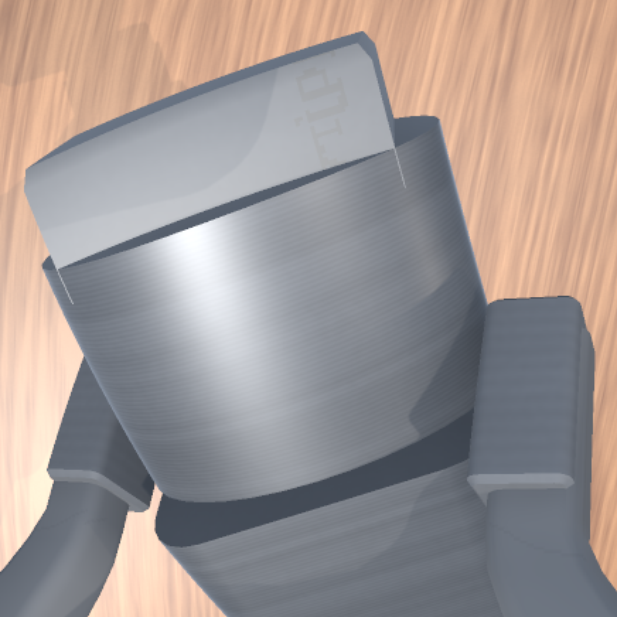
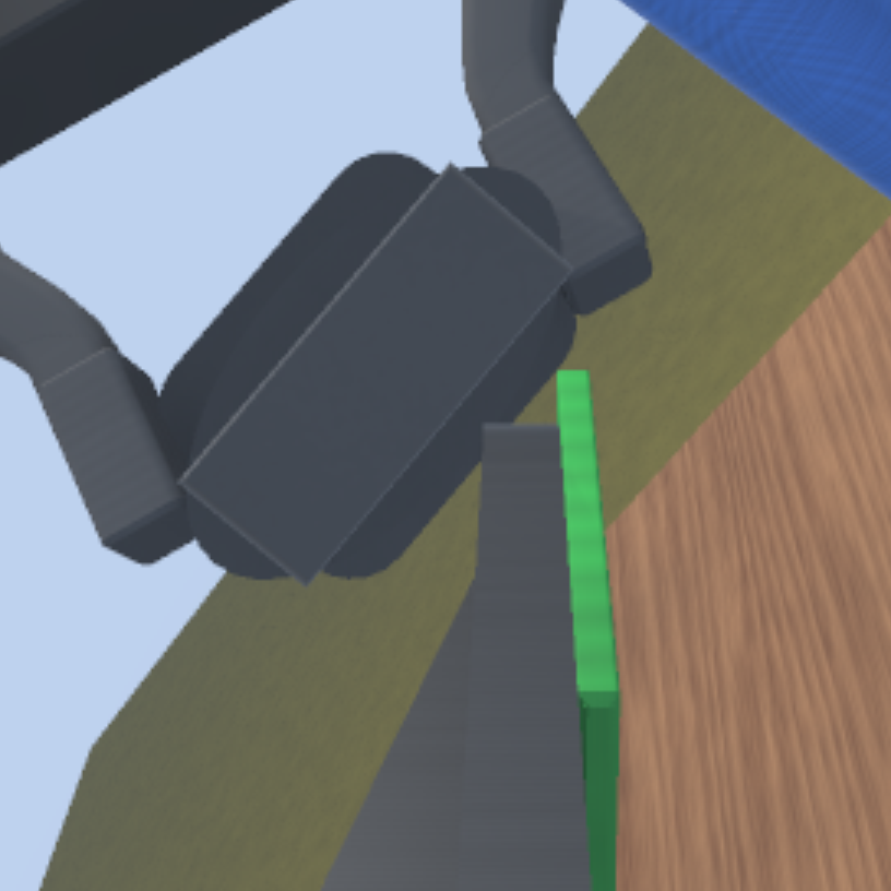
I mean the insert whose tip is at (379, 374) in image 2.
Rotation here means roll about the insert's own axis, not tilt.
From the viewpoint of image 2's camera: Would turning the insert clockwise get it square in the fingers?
Yes

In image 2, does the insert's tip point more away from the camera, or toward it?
Toward
